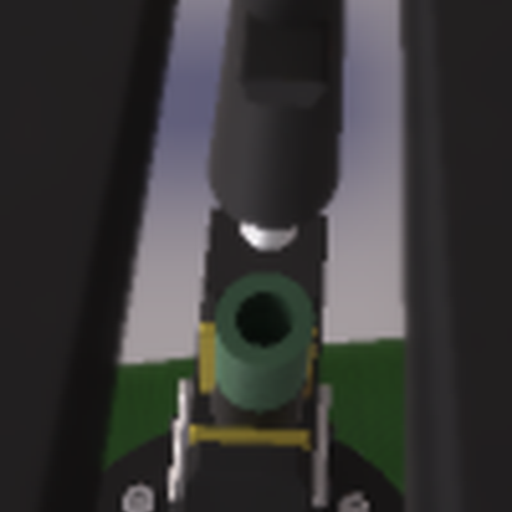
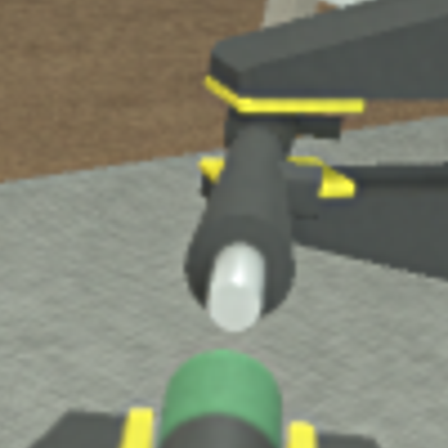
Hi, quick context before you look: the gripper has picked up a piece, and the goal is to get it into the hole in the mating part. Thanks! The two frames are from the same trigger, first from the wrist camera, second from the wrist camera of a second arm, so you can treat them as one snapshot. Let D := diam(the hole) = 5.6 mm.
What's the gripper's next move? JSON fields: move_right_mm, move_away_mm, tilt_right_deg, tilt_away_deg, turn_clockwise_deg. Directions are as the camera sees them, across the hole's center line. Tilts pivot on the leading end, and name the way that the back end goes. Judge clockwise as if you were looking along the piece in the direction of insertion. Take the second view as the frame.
{"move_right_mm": -0.3, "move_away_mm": 0.2, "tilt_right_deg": -1, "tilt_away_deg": 0, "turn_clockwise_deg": 0}
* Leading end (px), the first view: [269, 223]
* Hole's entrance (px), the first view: [264, 319]
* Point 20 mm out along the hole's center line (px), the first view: [271, 229]
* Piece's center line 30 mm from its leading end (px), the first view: [283, 55]
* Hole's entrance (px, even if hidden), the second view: [223, 405]
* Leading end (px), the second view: [234, 307]
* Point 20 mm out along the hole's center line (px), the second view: [230, 315]
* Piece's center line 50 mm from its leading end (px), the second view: [255, 161]
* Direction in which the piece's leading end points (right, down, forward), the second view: [-0.01, 0.48, -0.87]
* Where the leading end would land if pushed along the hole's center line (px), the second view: [226, 403]
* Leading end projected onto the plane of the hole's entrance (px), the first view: [262, 321]
